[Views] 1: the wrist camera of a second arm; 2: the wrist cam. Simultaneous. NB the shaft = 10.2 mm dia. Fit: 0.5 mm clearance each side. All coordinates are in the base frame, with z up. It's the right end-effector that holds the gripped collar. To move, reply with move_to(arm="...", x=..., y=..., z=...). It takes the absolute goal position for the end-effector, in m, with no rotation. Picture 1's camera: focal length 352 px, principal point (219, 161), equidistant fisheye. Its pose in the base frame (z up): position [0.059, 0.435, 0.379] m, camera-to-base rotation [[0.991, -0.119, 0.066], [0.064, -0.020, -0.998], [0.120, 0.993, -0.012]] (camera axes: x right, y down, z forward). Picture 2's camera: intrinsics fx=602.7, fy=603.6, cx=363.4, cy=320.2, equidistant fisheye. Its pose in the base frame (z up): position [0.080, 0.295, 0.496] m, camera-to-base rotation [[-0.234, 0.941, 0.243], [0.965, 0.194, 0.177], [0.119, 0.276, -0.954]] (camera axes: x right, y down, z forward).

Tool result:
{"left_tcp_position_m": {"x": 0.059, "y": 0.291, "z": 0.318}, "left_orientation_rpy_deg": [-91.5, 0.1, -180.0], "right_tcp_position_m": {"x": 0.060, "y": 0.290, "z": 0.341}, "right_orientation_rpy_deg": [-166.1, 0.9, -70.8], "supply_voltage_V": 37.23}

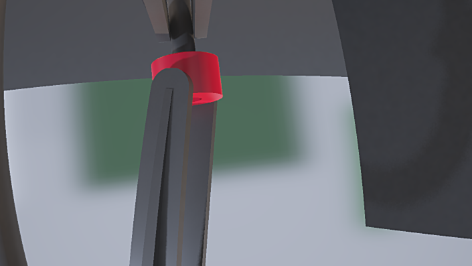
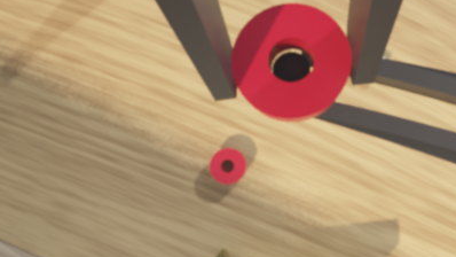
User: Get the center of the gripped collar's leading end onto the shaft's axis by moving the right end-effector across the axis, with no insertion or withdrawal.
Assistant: move_to(arm="right", x=0.060, y=0.290, z=0.341)

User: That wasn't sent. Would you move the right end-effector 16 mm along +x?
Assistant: move_to(arm="right", x=0.076, y=0.290, z=0.341)
